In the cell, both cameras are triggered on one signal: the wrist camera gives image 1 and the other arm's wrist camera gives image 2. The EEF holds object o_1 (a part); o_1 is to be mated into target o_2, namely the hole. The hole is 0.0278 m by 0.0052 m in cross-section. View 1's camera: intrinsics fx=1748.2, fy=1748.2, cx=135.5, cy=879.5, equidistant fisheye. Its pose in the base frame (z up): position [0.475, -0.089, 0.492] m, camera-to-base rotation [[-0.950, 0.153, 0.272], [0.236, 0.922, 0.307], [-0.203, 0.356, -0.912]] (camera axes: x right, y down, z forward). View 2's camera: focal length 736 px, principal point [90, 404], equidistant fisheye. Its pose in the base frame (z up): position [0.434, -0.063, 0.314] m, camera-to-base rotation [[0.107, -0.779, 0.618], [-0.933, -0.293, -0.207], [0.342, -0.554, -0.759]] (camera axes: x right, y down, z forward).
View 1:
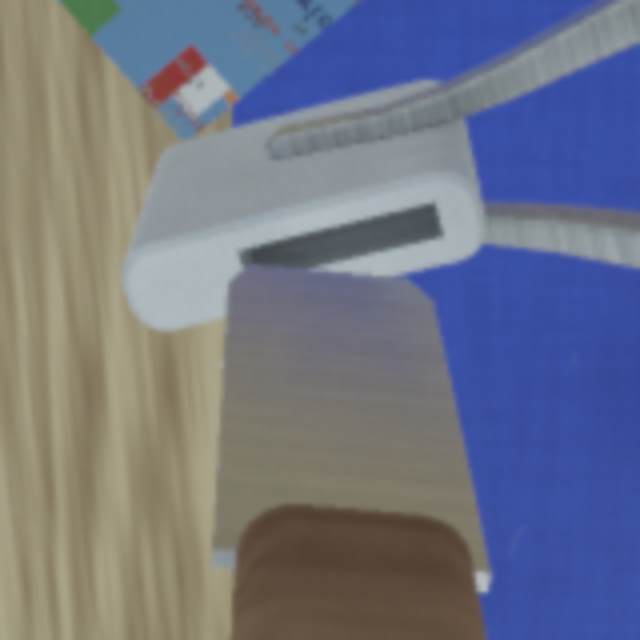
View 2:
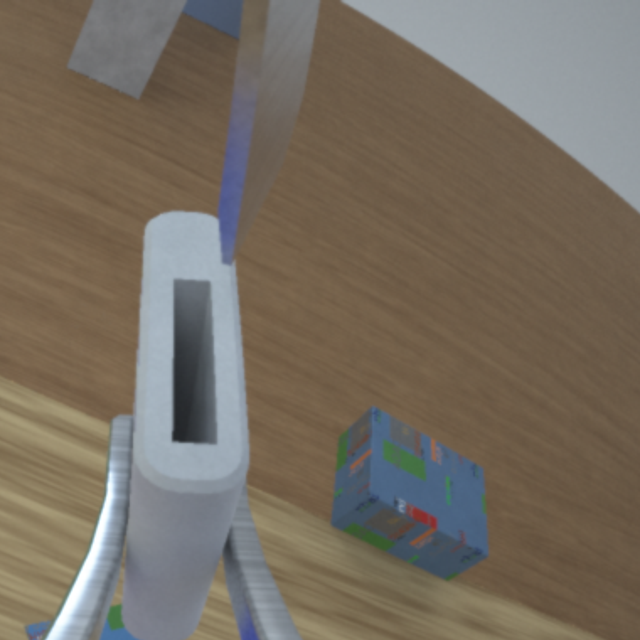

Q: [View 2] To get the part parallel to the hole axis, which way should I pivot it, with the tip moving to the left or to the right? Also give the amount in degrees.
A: 0°
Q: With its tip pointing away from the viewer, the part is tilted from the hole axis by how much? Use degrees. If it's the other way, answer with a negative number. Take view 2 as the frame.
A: 2
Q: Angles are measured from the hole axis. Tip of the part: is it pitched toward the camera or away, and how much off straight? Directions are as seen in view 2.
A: Away, 2°
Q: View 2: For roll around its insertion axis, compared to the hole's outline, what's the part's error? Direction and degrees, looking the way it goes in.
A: Clockwise 21°
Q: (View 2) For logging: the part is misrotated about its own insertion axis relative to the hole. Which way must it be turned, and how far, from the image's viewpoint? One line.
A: counterclockwise 21 degrees
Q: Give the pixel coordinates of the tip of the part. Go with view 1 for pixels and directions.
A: [328, 274]
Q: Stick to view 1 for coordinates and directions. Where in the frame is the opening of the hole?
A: [340, 243]
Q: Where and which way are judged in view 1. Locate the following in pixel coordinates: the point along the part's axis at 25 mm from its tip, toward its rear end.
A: [334, 354]
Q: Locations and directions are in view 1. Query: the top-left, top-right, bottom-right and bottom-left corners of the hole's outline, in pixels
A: [236, 250], [435, 202], [444, 237], [247, 284]
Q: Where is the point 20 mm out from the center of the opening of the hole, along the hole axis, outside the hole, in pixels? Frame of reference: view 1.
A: [339, 297]
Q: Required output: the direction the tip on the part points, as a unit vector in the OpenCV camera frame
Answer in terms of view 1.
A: [0.07, -0.65, 0.76]
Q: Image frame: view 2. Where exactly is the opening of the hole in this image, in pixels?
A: [193, 353]
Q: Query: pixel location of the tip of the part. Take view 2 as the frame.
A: [255, 208]
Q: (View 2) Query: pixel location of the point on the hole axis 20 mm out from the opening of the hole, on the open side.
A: [211, 227]
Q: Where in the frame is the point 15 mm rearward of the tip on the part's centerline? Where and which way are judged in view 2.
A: [276, 85]
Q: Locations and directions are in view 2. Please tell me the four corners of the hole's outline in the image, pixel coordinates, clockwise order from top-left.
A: [173, 278], [210, 280], [217, 444], [172, 442]
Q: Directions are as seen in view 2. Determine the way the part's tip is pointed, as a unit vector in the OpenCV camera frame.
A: [0.01, 0.59, 0.81]
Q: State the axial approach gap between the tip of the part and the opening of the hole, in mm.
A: 22.7
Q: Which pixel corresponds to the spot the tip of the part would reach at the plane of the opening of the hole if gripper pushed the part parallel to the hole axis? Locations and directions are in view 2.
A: [228, 354]
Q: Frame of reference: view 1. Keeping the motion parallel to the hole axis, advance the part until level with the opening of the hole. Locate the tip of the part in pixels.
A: [330, 214]
